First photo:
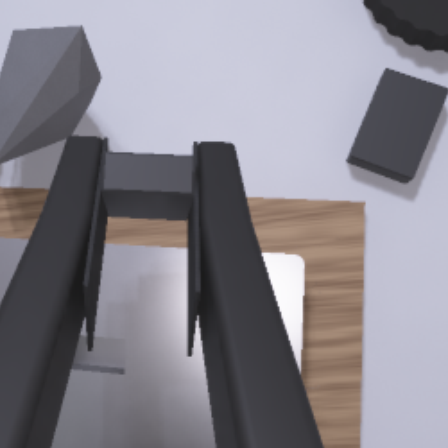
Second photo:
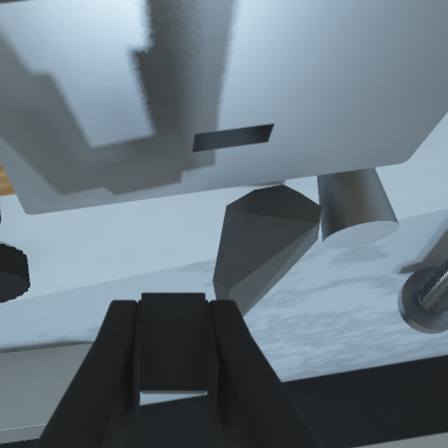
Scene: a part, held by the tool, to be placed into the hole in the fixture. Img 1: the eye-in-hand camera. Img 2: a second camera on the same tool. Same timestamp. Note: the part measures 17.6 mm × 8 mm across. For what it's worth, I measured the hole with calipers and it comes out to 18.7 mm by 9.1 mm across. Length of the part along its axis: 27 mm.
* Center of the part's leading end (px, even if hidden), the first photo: (148, 202)
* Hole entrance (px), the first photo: (91, 353)
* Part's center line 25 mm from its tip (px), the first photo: (148, 175)
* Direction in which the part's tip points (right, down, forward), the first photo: [0.03, 0.21, 0.98]
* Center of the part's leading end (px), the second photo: (173, 294)
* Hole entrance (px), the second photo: (232, 138)
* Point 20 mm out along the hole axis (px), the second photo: (248, 216)
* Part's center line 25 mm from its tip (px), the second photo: (173, 385)
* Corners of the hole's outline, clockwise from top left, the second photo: (194, 134), (274, 123), (267, 142), (192, 152)
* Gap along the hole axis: 26 mm
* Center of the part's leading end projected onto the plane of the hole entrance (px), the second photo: (158, 208)
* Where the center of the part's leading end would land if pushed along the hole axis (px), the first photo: (163, 216)
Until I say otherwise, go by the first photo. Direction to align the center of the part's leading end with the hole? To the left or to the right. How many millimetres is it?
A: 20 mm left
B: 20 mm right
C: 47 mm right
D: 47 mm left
A
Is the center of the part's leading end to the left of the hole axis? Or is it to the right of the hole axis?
Right
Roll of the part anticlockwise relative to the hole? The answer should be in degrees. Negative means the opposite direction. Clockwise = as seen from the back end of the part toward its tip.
1
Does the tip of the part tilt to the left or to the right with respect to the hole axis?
Left
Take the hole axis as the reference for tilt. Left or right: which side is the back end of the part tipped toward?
Right
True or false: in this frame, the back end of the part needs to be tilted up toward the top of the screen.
False
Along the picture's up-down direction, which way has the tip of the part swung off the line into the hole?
Downward
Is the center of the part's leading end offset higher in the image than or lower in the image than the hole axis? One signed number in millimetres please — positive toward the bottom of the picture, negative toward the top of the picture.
-36
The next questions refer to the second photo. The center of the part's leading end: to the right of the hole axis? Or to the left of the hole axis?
Left
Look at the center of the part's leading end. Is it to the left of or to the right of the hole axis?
Left
